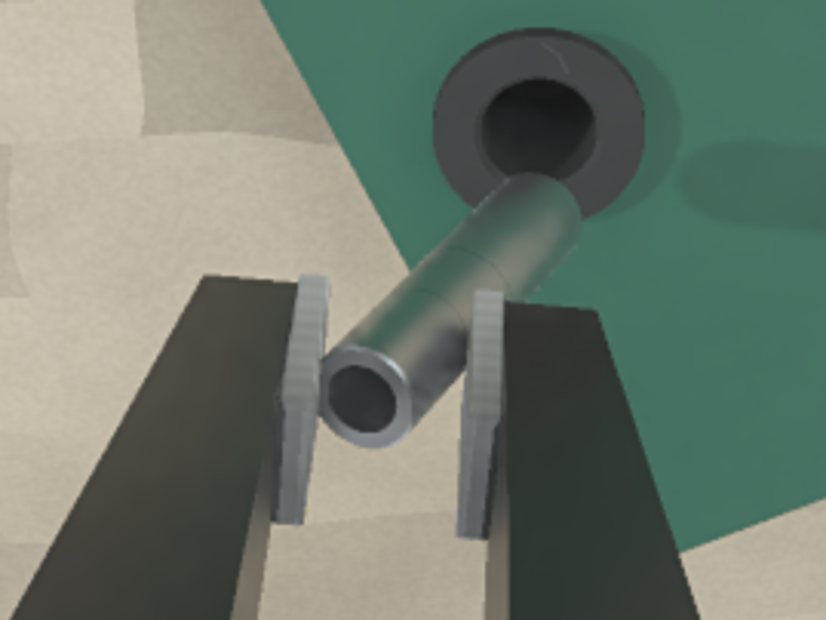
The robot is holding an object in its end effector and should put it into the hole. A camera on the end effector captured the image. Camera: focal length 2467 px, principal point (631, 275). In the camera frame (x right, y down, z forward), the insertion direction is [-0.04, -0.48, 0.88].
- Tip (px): (536, 218)
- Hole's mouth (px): (539, 134)
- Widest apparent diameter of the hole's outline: 117 px
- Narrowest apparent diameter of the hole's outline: 105 px
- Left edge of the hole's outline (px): (480, 135)
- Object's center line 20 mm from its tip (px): (428, 330)
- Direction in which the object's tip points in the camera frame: [0.32, -0.39, 0.86]
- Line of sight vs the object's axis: 31°
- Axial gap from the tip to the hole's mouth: 7.8 mm
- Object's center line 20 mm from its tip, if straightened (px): (537, 358)
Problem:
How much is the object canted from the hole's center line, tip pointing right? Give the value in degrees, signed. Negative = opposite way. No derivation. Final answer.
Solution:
21
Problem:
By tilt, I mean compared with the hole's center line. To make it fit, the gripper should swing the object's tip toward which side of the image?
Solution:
Left
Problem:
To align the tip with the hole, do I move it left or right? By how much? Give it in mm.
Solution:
0.3 mm right
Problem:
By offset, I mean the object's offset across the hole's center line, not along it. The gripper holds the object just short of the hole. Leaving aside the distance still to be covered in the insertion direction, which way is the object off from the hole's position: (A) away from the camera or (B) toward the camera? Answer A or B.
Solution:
A
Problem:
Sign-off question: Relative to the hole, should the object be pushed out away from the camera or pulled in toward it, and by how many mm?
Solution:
In toward the camera, 3.0 mm
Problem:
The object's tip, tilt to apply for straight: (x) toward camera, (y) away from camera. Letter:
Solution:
x
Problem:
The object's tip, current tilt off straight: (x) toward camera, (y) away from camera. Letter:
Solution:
y
